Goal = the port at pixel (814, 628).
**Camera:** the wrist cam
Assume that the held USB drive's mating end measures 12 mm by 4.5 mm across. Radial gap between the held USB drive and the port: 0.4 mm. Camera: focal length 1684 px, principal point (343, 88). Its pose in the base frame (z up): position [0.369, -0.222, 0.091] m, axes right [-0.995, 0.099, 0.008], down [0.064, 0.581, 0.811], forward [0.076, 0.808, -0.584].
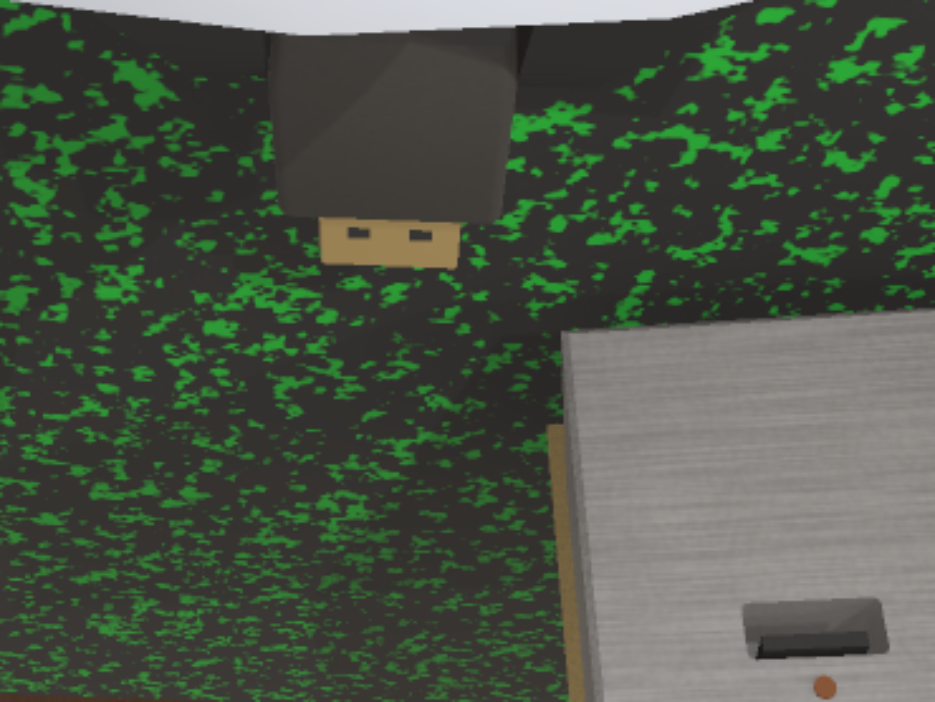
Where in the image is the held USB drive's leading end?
(389, 245)
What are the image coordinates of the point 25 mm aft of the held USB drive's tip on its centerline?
(392, 81)
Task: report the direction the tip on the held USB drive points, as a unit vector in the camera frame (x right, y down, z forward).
[0.01, 0.58, 0.82]
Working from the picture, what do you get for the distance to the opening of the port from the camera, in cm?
16.8 cm
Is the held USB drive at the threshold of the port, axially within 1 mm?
No
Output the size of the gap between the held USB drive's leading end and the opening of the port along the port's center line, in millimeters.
30 mm
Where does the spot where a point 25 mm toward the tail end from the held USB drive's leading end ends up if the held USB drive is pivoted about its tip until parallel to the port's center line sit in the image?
(357, 80)
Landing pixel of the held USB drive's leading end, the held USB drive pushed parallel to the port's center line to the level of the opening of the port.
(418, 391)
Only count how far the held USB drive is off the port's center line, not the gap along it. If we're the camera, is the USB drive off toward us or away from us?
away from us
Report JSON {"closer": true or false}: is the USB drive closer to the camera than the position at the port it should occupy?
{"closer": false}
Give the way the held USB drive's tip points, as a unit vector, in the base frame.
[0.09, 1.00, -0.01]
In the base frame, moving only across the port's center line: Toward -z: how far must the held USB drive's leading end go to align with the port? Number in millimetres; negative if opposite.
-26
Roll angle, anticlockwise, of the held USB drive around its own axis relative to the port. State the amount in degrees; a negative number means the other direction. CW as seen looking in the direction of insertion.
-3.6
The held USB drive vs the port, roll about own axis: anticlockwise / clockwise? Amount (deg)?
Clockwise, 3.6°
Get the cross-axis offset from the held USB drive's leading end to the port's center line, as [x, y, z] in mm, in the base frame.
[-35.7, -0.8, 26.1]
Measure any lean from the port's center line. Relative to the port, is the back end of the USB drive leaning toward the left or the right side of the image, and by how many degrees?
Toward the right side, 6.2 degrees
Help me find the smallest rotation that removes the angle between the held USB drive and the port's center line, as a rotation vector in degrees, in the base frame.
[0, 0, 6]
